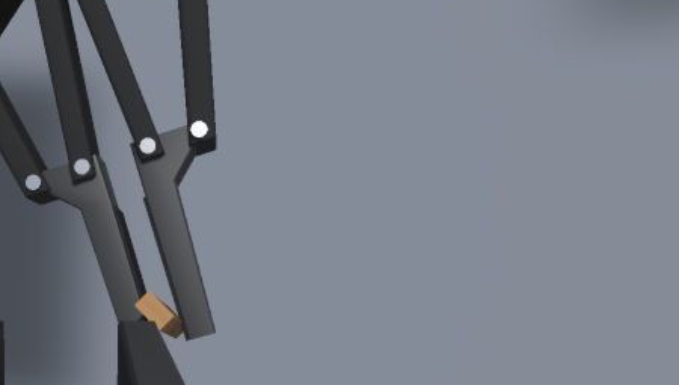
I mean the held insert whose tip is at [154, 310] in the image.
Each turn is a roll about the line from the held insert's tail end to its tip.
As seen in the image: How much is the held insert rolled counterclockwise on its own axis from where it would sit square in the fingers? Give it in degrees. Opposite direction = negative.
+28.8
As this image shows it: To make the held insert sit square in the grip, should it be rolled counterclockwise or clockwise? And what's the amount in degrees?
Clockwise, 28.8°
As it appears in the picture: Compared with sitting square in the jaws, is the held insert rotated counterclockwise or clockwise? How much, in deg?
Counterclockwise, 28.8°
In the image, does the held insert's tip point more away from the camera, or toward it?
Toward
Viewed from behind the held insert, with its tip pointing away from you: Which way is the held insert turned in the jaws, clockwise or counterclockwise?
Clockwise
